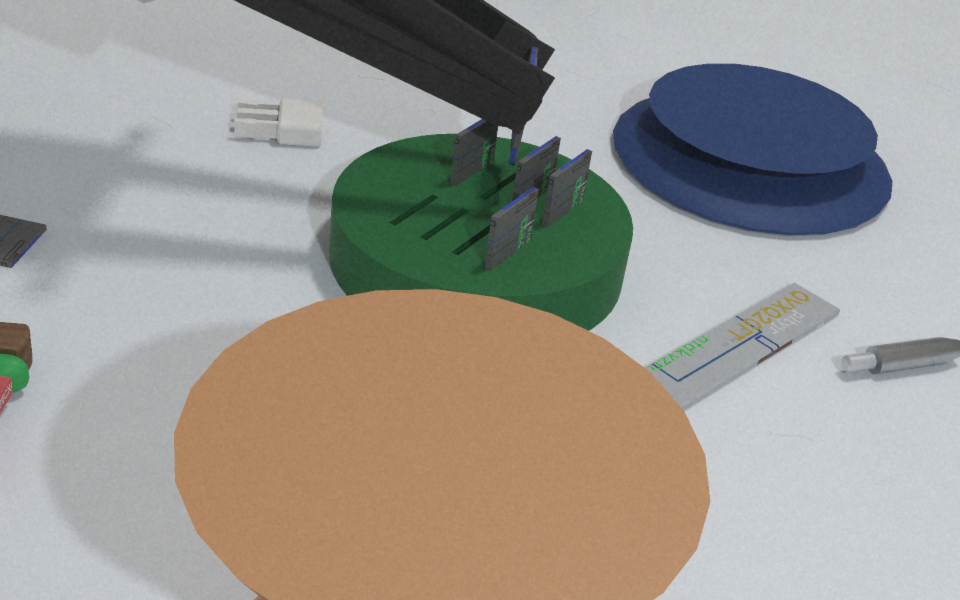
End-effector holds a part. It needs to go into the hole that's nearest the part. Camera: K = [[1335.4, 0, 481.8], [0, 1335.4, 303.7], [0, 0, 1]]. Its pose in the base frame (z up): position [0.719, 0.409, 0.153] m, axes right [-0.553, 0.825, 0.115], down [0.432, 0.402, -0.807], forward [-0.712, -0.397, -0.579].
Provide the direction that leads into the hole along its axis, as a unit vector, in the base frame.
[0.00, 0.00, -1.00]
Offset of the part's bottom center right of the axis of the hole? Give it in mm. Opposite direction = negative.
2.1
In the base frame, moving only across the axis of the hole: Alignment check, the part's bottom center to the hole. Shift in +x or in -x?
+x
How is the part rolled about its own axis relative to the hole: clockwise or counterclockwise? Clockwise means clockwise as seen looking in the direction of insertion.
Counterclockwise
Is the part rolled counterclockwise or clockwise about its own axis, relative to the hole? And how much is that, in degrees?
Counterclockwise, 30°
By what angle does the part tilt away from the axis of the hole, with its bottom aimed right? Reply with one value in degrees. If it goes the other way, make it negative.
-5
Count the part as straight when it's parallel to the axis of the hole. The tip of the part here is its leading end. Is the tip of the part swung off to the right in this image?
No.
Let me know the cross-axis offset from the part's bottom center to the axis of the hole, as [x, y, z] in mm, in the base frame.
[2.6, -0.9, 0.0]
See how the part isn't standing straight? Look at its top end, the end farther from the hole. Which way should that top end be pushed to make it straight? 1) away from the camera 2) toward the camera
1
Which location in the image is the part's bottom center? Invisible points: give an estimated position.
(513, 146)
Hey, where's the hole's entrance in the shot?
(501, 185)
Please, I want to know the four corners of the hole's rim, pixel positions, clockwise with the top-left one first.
(478, 197), (517, 170), (523, 173), (485, 199)
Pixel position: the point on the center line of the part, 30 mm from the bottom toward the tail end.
(532, 69)
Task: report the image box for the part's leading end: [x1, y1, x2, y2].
[508, 128, 518, 166]
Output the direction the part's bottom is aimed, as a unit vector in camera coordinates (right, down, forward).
[-0.19, 0.77, 0.61]
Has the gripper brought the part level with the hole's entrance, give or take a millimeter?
No
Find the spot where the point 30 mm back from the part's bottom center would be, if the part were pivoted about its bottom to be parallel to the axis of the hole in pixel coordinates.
(525, 66)
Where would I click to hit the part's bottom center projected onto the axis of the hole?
(507, 148)
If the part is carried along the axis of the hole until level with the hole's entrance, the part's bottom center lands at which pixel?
(508, 183)
